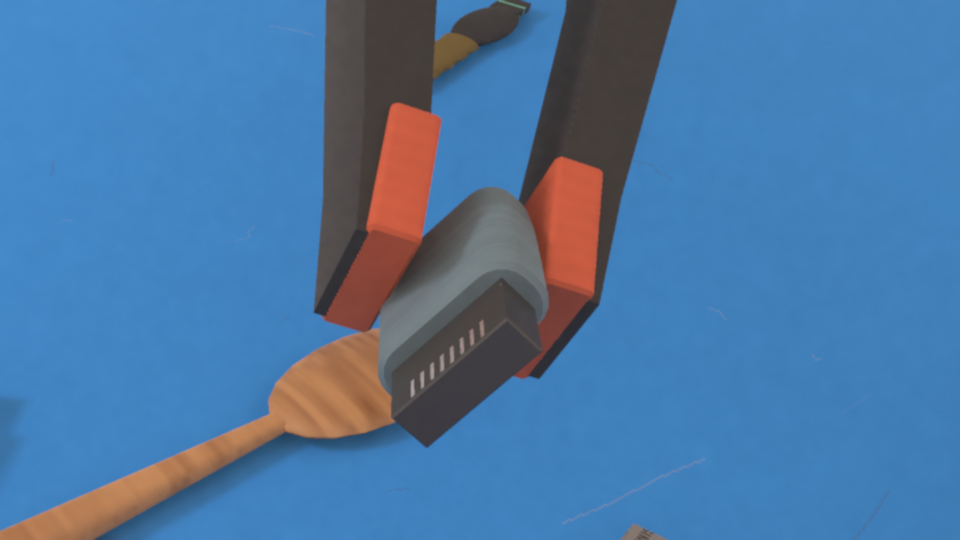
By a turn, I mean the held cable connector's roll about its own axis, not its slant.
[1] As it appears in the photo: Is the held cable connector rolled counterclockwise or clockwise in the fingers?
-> Clockwise
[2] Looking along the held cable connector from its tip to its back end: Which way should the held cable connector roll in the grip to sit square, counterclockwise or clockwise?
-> Counterclockwise
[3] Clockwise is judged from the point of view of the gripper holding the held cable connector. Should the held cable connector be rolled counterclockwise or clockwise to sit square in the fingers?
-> Clockwise
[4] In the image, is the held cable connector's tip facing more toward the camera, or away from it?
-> Toward
